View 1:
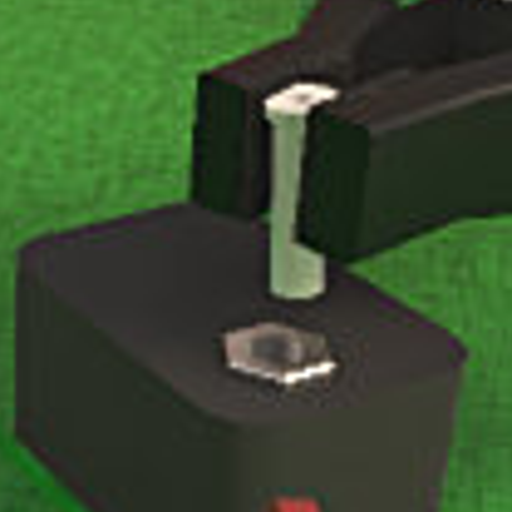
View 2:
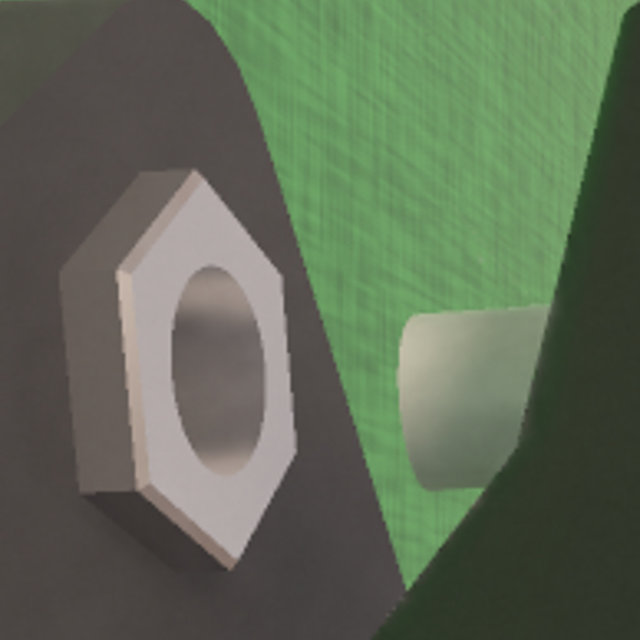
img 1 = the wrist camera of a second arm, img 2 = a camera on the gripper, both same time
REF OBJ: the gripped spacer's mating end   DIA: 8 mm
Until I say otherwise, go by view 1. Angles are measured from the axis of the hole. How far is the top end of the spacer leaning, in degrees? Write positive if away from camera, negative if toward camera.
-2°
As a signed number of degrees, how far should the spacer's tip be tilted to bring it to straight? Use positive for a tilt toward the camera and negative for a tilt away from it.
+2°
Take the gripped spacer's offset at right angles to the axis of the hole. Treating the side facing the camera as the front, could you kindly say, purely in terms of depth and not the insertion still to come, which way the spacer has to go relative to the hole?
Toward the front
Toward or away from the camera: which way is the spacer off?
Away from the camera
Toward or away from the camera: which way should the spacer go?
Toward the camera
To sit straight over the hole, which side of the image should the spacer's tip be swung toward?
Left
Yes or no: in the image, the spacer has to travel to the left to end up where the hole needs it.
Yes
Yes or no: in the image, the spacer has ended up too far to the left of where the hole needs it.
No
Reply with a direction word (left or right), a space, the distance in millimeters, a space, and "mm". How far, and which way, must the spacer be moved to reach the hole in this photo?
left 1.9 mm
